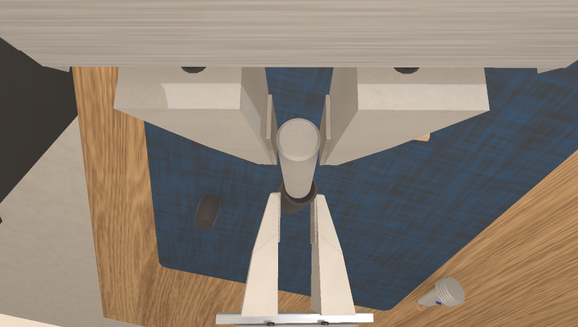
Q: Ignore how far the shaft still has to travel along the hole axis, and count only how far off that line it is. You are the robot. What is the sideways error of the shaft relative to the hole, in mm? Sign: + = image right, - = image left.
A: -2.0 mm

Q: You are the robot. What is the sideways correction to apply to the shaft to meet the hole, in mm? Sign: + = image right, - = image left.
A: +2.0 mm

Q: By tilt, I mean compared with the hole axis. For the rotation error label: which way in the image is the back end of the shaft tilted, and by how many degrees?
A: Left, 9°
